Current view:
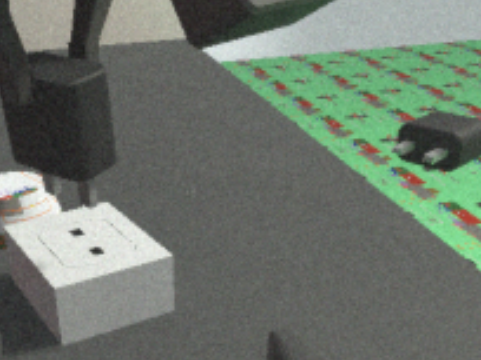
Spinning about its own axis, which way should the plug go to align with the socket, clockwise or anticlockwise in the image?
It should go clockwise.
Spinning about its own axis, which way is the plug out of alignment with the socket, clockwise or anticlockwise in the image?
It's out anticlockwise.
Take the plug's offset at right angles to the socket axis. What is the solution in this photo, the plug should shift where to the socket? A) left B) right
B
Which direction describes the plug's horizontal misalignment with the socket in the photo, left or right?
Left
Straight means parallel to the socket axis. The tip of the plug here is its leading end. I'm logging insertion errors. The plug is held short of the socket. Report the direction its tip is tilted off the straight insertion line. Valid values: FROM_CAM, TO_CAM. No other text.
FROM_CAM
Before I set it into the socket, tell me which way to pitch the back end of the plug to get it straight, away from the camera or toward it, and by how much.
Away from the camera by 5°
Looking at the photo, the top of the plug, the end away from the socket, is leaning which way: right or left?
left
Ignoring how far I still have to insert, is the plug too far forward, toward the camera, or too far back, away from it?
It's too far forward.
